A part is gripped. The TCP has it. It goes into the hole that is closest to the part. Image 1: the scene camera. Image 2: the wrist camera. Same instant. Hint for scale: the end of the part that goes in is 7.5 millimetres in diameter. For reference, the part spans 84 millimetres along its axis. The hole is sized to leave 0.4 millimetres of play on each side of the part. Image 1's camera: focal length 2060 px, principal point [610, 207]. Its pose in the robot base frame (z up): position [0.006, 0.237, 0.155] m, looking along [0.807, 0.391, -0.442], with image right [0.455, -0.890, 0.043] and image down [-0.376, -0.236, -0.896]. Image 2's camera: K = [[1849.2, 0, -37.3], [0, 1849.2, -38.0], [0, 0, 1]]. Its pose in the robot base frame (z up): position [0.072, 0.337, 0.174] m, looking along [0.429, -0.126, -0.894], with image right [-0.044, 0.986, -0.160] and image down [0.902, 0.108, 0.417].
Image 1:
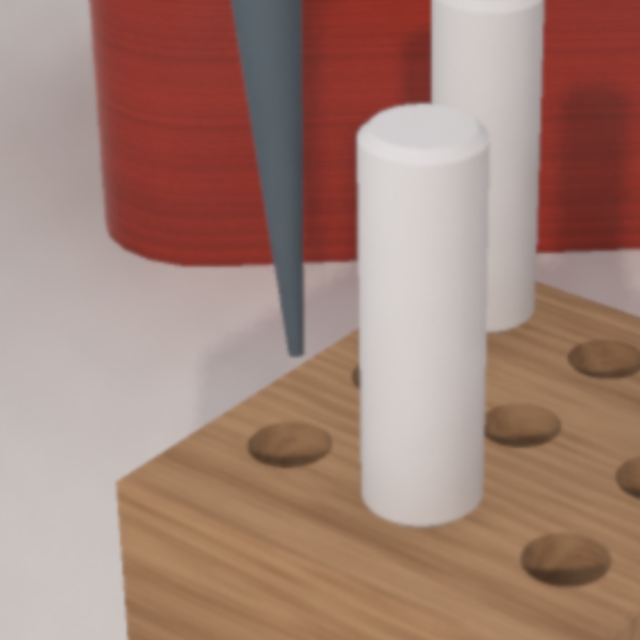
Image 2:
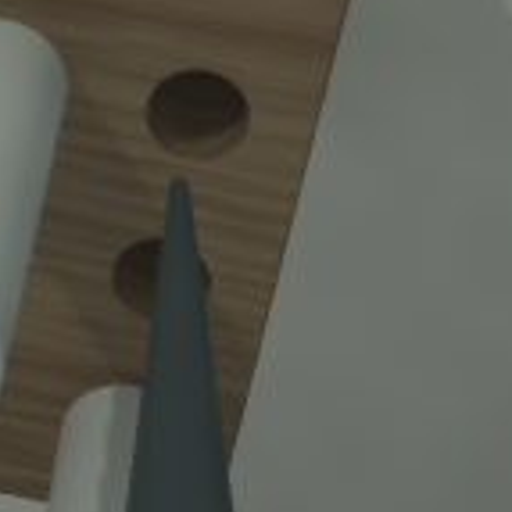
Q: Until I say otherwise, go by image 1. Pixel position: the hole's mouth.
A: [290, 444]
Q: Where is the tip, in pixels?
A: [296, 353]
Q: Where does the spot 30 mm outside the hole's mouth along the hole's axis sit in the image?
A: [281, 166]
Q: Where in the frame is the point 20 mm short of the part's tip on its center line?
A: [280, 161]
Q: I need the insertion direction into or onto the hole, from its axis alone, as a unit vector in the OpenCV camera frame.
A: [-0.04, 0.90, 0.44]
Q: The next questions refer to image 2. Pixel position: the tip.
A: [179, 185]
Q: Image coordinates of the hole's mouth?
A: [197, 115]
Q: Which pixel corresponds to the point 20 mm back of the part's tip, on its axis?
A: [179, 347]
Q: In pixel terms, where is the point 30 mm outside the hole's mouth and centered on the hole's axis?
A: [175, 341]
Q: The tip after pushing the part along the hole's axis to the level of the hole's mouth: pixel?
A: [186, 117]
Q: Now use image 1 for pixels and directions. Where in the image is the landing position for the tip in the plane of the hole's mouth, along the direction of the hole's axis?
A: [298, 445]
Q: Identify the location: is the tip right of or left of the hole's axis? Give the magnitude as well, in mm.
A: 0.8 mm right
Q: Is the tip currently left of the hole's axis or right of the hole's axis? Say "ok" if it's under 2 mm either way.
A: ok
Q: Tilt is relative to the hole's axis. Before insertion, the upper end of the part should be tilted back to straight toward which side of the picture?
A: Right
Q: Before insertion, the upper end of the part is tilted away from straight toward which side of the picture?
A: Left
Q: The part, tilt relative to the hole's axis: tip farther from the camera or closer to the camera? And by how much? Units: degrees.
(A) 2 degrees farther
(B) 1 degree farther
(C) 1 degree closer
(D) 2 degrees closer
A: D
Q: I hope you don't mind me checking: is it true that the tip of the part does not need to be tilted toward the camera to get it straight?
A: Yes
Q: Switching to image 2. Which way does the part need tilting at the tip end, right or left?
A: Right
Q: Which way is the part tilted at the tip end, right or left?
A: Left
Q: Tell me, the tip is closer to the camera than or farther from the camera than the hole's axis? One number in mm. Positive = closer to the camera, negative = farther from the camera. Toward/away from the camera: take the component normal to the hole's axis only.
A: -0.3
